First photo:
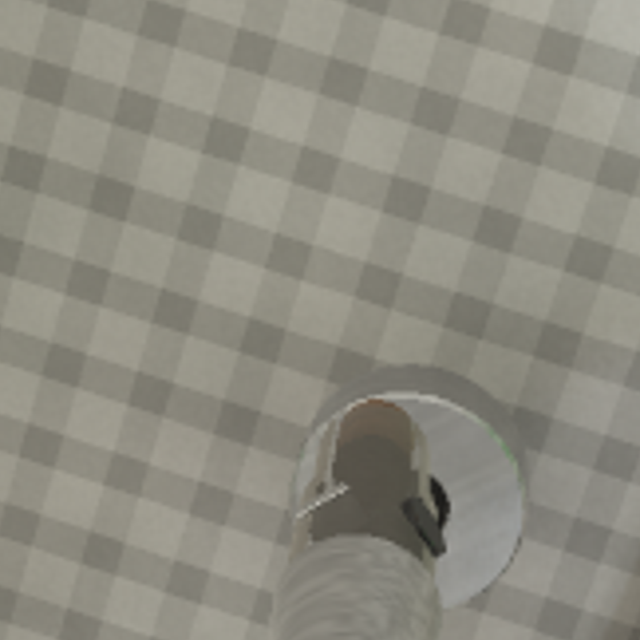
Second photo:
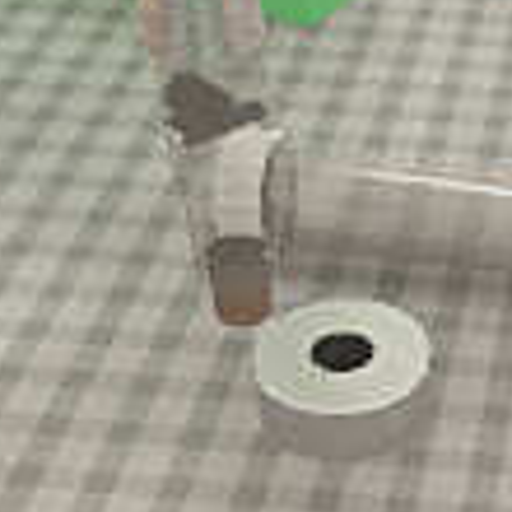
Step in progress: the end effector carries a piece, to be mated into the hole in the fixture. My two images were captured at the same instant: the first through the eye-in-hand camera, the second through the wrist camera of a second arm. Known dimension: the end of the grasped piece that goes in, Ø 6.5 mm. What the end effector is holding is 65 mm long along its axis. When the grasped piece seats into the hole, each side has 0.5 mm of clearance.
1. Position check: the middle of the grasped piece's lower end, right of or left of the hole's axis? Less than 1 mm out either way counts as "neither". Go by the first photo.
left
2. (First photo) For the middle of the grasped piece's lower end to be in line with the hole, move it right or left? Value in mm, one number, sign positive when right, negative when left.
+4
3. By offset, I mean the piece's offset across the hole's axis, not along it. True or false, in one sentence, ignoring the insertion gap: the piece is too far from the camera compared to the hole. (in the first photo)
False, it is not too far from the camera.
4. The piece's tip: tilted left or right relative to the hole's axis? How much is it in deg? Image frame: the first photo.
left, 3°
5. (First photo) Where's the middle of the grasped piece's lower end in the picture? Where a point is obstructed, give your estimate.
(376, 433)
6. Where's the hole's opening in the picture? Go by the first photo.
(407, 507)
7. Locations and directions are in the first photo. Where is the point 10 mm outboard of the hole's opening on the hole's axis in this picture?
(397, 556)
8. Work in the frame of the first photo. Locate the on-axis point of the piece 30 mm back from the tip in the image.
(358, 602)
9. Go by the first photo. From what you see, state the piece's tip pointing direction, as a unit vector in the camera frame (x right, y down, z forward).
[0.06, -0.22, 0.97]
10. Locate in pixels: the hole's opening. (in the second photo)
(342, 351)
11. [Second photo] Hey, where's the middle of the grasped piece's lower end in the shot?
(244, 311)
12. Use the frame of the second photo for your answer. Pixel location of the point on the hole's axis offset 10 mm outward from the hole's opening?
(335, 282)
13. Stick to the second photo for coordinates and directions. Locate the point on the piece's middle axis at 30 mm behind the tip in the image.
(207, 54)
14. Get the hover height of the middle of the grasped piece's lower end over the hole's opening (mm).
9 mm
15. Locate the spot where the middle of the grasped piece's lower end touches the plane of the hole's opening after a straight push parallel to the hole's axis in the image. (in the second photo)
(254, 371)
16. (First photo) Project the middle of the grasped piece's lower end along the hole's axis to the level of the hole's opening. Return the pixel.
(385, 397)
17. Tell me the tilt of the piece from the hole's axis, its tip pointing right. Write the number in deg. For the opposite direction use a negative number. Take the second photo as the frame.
0
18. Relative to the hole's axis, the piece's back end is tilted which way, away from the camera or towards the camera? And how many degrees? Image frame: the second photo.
away, 3°
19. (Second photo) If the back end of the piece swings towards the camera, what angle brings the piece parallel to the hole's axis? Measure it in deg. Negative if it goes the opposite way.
+3
